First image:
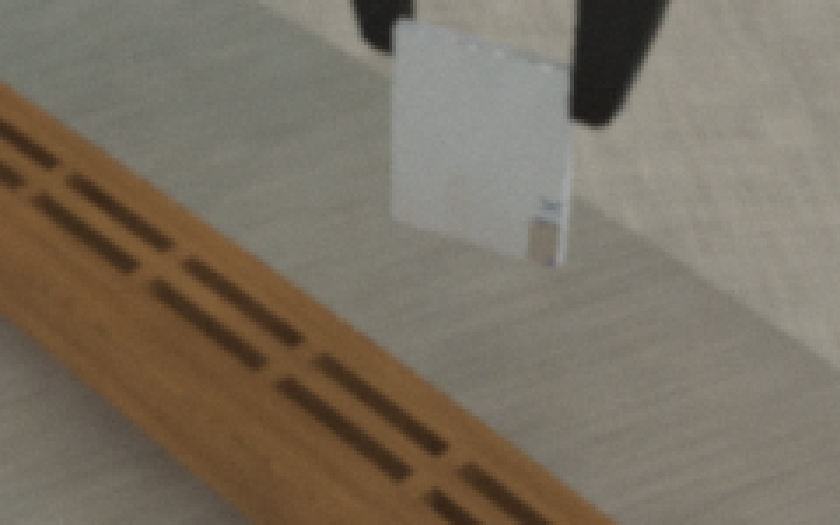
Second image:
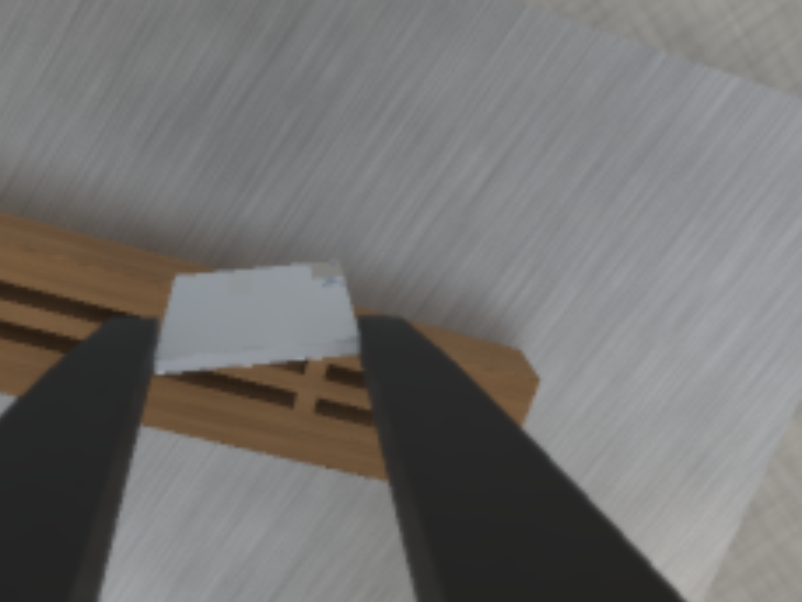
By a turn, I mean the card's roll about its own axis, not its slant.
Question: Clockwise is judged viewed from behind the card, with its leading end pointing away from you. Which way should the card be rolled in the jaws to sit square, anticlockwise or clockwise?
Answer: clockwise
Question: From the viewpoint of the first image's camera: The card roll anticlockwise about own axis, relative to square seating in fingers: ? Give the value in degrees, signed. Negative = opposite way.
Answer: 6
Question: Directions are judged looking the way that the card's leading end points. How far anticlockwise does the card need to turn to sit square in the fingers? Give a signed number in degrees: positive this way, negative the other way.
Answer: -6
